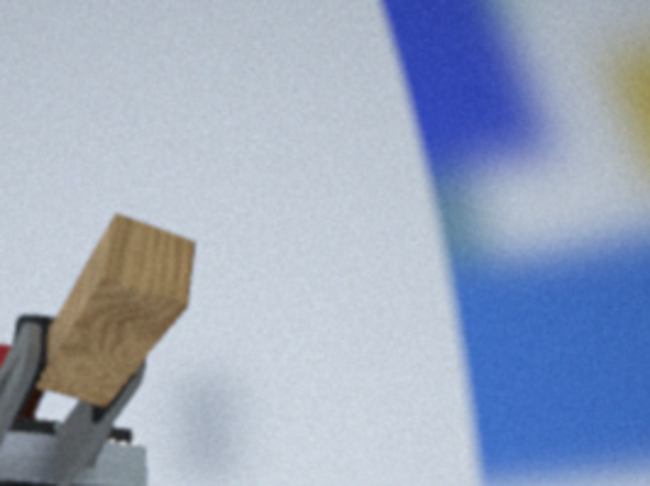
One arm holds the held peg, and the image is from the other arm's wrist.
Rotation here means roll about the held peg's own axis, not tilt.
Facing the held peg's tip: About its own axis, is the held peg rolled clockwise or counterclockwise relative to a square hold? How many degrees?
clockwise, 9.6 degrees

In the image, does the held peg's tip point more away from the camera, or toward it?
toward

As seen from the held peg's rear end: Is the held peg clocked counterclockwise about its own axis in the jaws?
yes
